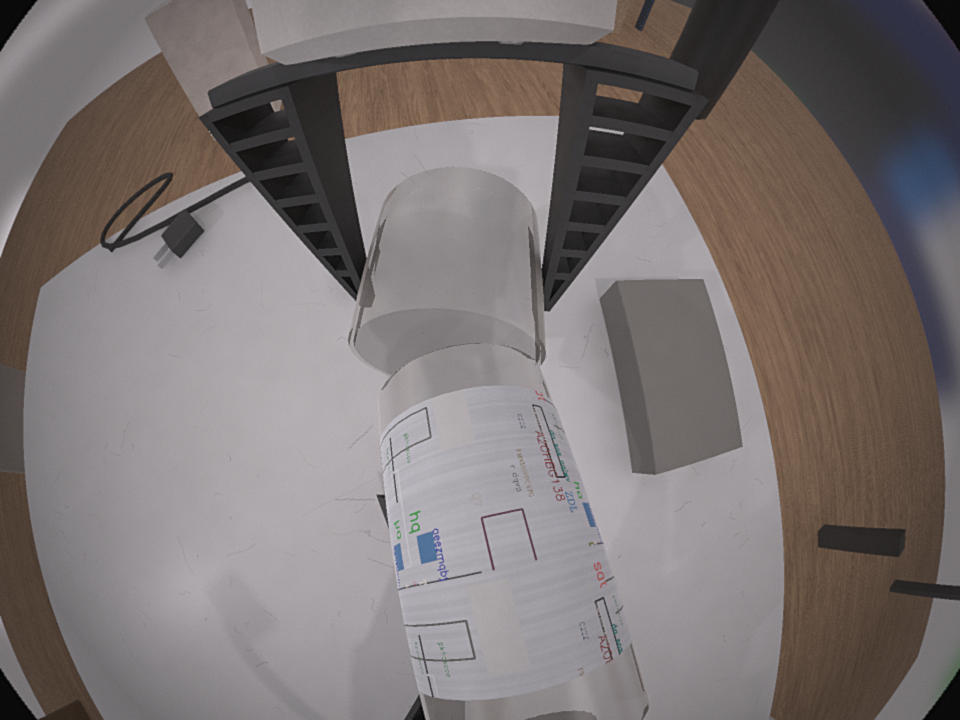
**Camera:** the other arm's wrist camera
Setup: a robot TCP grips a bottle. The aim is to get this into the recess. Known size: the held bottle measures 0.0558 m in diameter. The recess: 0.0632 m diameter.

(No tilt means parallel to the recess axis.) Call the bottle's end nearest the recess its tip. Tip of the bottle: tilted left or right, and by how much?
Left by 12.7°
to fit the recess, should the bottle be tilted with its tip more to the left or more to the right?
right
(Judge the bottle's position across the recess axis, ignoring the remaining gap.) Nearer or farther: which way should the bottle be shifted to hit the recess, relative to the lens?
Nearer
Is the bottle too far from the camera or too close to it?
Too far from the camera, by 3.2 mm.
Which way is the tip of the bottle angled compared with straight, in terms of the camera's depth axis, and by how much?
Away from the camera, 16.6°
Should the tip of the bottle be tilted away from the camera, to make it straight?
No
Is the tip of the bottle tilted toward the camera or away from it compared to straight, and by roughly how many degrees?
Away from the camera, 16.6°
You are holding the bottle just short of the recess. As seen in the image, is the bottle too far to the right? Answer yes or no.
Yes
